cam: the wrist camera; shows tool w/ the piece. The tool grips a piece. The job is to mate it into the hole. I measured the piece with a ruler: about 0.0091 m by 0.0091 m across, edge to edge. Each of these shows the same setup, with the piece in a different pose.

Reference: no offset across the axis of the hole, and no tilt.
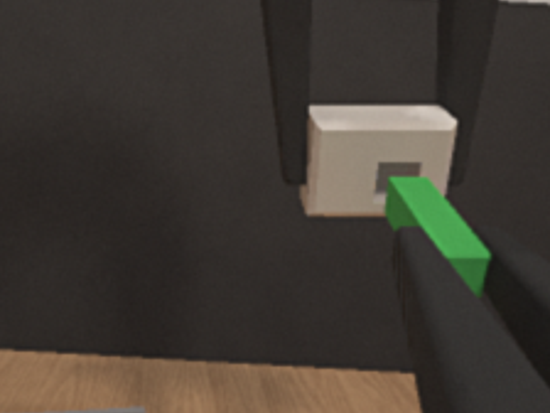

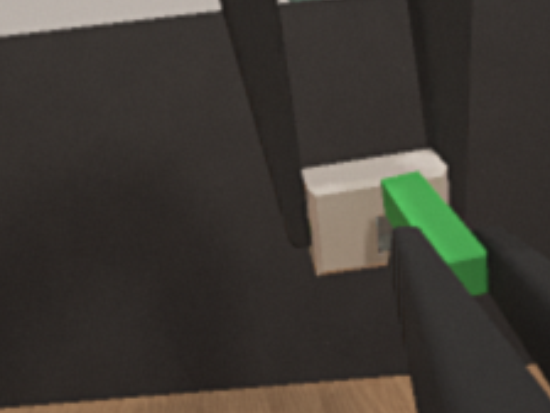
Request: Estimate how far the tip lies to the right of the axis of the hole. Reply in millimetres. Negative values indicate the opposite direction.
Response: -2.8

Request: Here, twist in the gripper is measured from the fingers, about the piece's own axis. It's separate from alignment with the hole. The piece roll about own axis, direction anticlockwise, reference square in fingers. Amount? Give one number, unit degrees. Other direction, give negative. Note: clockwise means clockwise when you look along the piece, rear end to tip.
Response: 13

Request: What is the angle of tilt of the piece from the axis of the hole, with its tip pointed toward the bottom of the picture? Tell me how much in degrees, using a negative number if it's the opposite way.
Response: -2

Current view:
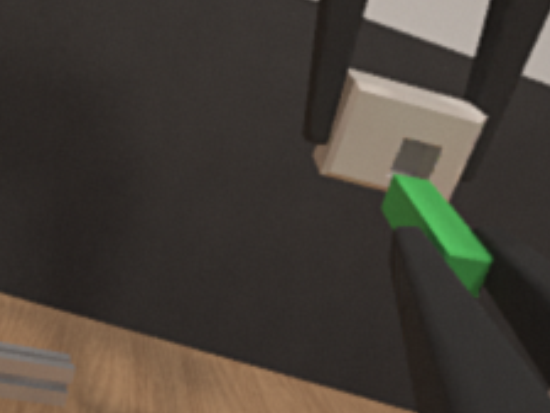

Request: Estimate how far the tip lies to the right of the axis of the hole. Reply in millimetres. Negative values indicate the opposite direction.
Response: -5.1

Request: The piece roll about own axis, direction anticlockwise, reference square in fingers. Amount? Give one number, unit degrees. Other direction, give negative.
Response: -11

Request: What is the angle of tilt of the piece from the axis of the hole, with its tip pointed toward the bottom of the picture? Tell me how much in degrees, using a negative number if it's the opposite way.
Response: 0

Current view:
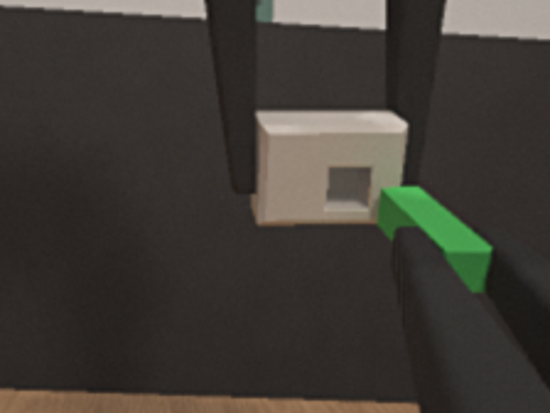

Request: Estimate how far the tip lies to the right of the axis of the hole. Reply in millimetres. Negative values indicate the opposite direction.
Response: 11.5

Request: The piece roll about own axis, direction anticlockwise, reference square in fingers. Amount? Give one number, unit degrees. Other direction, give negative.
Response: 0

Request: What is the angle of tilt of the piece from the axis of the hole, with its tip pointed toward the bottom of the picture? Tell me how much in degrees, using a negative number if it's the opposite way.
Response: 2

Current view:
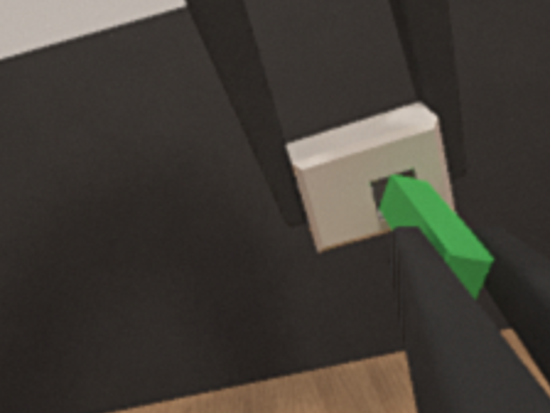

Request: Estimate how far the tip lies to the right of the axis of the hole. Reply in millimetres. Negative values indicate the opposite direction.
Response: 1.4

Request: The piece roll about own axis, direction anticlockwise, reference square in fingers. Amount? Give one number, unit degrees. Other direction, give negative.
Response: -12

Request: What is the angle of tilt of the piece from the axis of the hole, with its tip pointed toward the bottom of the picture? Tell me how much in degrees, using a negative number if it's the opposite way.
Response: 0

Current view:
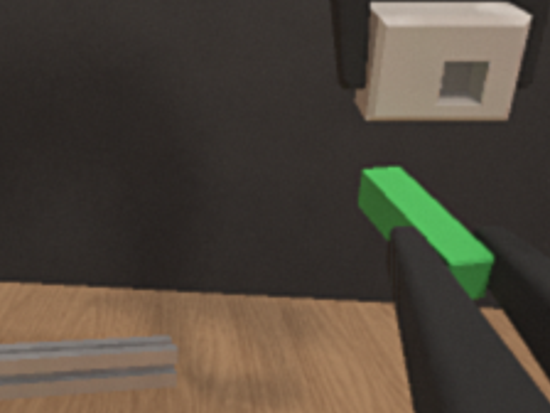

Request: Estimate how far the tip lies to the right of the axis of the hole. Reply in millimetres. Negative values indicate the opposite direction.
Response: -19.9

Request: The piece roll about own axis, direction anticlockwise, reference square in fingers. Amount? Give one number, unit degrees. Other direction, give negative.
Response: 0

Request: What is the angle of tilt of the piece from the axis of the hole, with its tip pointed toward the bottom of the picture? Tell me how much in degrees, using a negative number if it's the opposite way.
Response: 0
